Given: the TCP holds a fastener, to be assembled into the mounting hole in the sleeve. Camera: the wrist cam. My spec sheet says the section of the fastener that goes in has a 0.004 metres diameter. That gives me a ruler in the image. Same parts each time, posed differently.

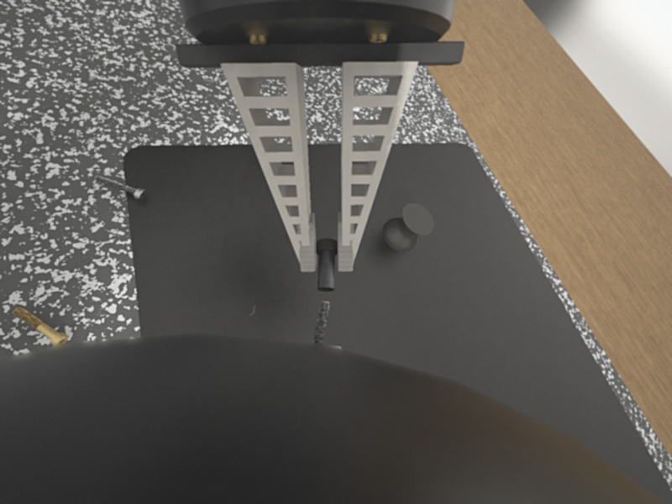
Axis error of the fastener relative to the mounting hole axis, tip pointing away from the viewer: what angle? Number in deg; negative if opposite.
5.0
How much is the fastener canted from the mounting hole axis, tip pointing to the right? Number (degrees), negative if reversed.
9.4
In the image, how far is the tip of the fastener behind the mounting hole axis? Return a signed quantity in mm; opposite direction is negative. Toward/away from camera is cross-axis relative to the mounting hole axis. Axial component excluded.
-10.9
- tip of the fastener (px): (325, 302)
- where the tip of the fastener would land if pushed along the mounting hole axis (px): (326, 282)
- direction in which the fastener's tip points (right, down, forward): [0.17, -0.86, 0.47]

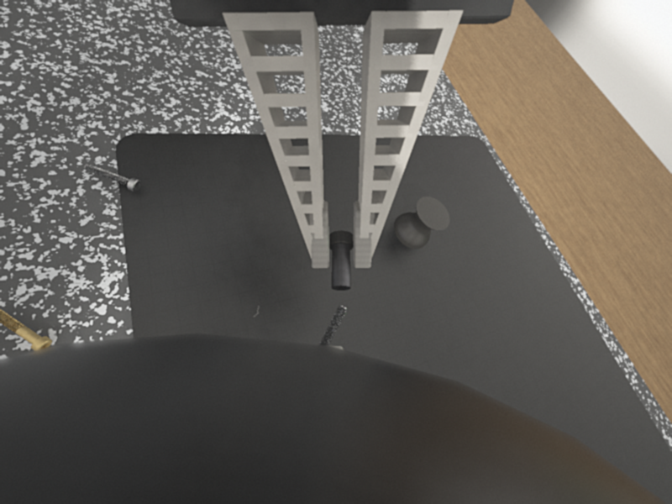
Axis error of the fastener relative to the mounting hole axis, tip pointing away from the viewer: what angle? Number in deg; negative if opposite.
1.2
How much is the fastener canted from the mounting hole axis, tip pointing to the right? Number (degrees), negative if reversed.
27.0
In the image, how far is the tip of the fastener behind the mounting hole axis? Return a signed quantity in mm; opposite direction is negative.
1.6
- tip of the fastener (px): (343, 307)
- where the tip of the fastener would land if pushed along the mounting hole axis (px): (343, 289)
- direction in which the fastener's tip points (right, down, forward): [0.46, -0.81, 0.36]

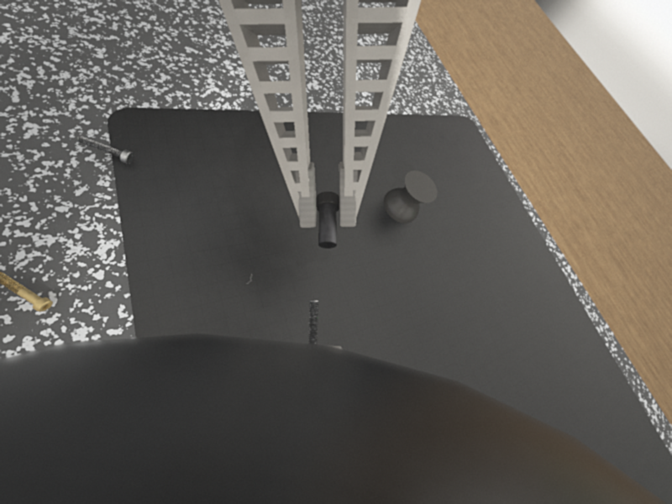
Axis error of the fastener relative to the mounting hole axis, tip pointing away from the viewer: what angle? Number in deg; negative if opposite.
-3.8
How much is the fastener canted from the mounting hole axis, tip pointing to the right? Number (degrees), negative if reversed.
0.1
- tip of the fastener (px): (314, 300)
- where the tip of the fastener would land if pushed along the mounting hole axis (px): (315, 245)
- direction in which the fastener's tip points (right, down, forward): [0.00, -0.95, 0.31]

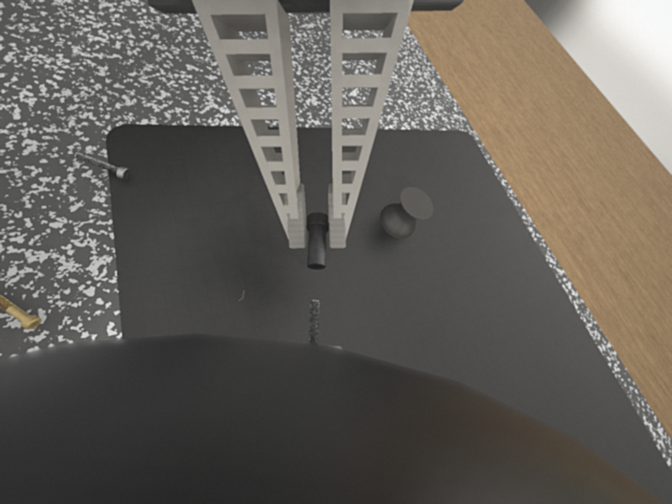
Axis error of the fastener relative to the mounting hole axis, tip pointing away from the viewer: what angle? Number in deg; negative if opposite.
0.0
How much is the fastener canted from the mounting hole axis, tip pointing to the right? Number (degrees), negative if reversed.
0.0
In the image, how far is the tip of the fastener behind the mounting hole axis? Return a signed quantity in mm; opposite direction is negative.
0.0
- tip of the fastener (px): (315, 301)
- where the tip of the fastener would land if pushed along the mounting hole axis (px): (316, 266)
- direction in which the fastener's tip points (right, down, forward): [0.01, -0.92, 0.40]

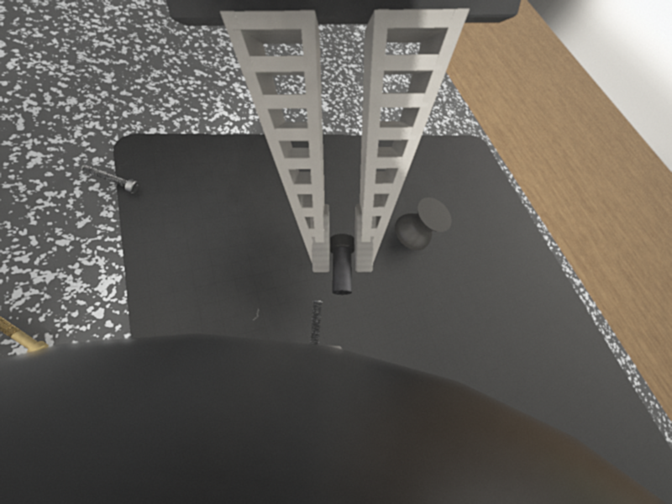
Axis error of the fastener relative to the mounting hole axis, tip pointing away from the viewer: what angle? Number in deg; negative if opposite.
-8.0
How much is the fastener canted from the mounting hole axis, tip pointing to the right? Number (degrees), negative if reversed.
2.5
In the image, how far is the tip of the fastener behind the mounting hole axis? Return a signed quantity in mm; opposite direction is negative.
-0.2
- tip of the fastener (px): (317, 301)
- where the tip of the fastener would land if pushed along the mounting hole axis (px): (317, 292)
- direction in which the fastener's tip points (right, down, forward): [0.06, -0.96, 0.26]

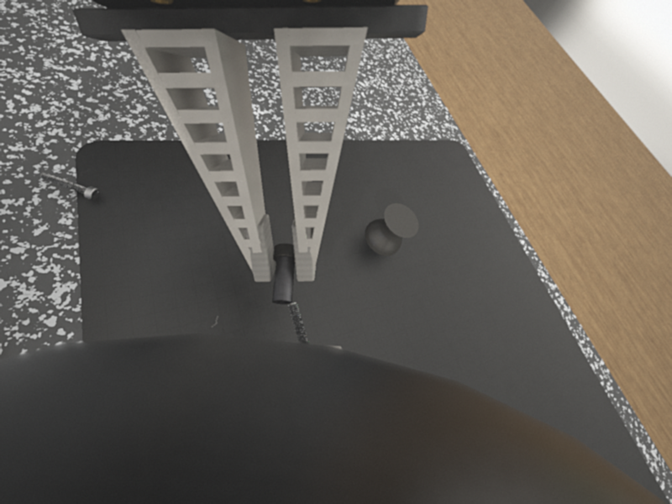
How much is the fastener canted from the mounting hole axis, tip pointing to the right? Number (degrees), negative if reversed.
-20.3
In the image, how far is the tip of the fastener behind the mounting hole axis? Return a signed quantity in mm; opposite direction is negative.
-0.9
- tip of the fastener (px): (292, 304)
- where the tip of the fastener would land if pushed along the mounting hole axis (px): (292, 302)
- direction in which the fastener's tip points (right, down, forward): [-0.34, -0.88, 0.34]

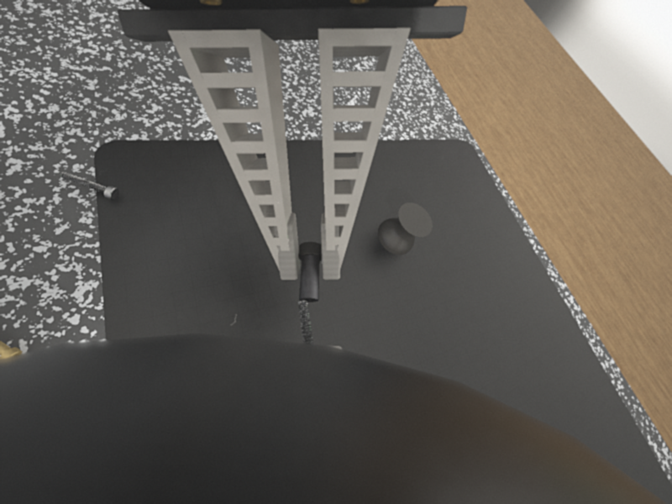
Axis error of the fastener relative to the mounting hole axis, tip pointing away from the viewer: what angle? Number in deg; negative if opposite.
1.5
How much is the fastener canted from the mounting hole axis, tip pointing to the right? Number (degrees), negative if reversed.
-10.7
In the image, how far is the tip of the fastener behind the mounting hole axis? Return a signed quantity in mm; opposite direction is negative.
0.3
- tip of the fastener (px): (302, 302)
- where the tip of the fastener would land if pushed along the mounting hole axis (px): (302, 300)
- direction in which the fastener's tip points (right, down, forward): [-0.18, -0.90, 0.39]

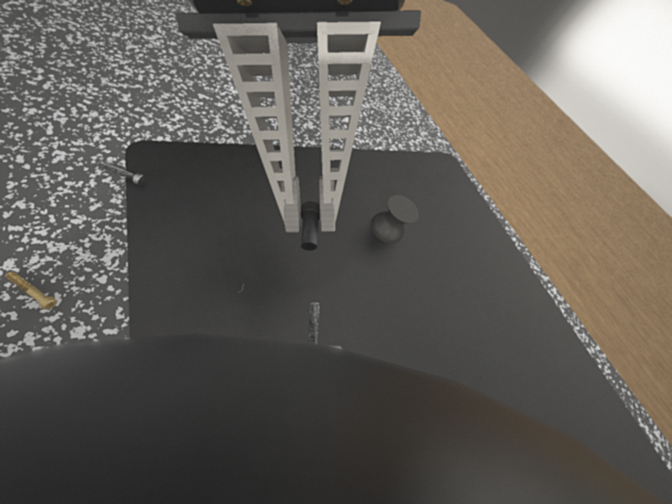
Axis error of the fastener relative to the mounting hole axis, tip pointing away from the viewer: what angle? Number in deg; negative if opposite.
9.2
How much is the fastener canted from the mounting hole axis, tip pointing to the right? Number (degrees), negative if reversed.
0.2
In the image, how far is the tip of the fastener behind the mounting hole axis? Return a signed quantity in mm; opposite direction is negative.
-1.5
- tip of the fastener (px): (314, 304)
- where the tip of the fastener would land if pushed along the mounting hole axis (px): (317, 245)
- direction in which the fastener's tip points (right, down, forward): [-0.01, -0.78, 0.63]
